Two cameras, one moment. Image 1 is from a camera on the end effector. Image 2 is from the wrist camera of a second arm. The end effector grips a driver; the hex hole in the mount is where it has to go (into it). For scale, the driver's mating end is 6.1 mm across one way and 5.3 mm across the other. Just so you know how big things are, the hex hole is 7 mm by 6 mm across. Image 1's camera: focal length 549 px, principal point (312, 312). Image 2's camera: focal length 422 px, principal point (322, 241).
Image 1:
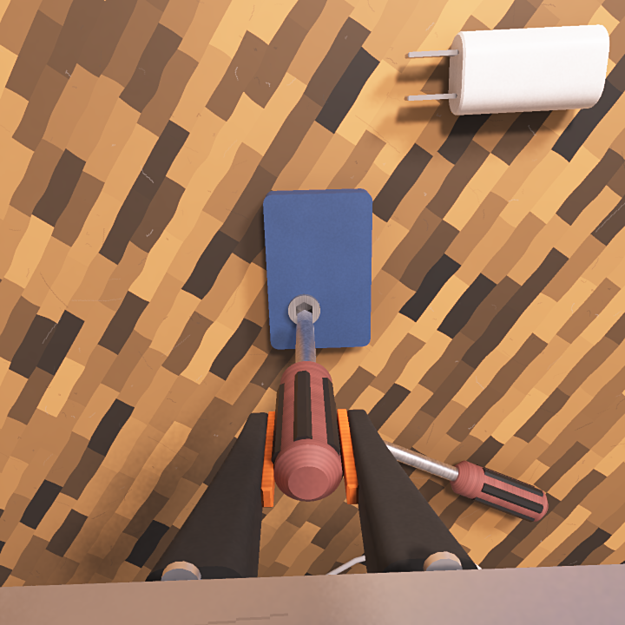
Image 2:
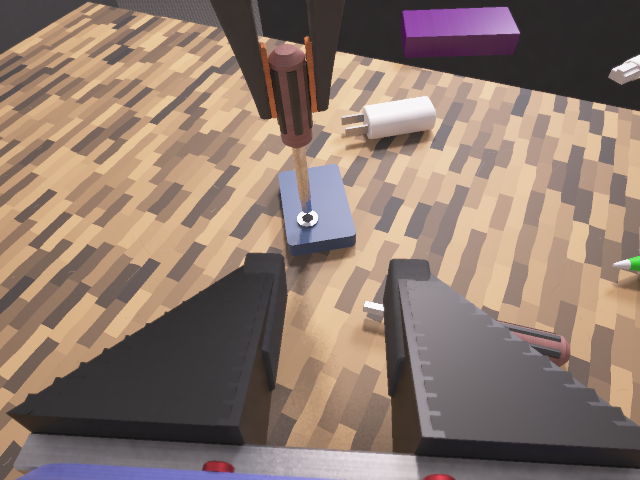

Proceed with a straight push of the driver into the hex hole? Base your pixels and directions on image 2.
Yes. It's lined up and straight, so guide it straight in.
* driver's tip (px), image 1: (304, 317)
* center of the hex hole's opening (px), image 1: (304, 310)
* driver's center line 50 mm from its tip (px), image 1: (306, 384)
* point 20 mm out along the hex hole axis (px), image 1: (304, 332)
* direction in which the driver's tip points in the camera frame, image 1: [-0.02, -0.36, 0.93]
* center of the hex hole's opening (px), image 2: (307, 218)
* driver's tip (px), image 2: (306, 210)
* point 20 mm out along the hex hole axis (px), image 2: (304, 193)
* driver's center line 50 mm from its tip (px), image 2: (297, 137)
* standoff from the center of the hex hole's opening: 6.6 mm
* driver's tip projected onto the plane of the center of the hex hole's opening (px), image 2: (307, 217)
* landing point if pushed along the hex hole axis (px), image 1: (304, 310)
